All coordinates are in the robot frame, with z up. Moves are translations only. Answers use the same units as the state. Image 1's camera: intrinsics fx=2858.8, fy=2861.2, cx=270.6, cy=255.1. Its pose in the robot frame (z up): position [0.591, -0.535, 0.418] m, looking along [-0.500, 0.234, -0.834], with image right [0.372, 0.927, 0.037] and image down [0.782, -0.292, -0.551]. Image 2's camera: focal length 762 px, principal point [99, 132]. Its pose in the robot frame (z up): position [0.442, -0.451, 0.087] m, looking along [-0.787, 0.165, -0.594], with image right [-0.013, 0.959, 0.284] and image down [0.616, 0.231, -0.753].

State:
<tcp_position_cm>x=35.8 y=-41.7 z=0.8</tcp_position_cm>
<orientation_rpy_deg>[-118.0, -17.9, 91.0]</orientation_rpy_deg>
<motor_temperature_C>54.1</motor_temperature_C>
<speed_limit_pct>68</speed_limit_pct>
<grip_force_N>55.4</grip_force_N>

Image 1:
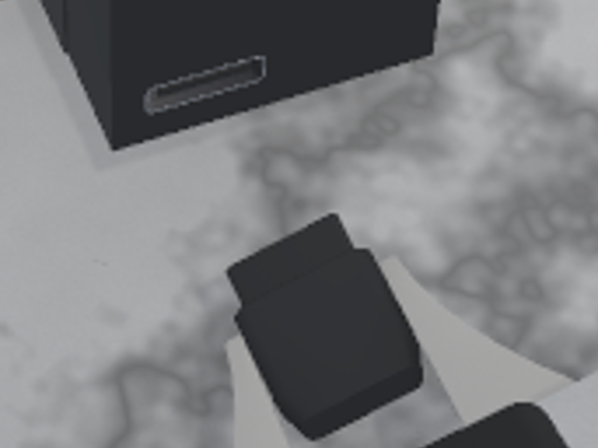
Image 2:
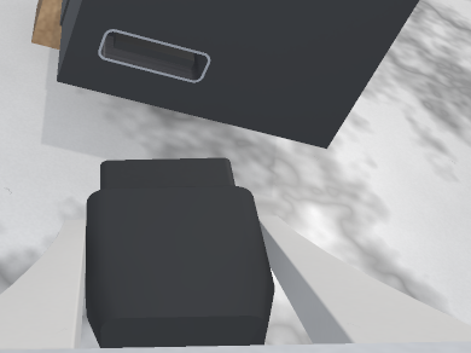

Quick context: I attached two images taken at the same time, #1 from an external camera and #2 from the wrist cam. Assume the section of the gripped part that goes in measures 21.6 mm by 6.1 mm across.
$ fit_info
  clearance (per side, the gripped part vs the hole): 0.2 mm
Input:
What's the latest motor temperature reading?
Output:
54.1 C
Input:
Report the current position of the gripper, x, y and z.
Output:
x=35.8 y=-41.7 z=0.8
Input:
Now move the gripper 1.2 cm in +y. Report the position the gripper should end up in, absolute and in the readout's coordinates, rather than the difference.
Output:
x=35.8 y=-40.5 z=0.8
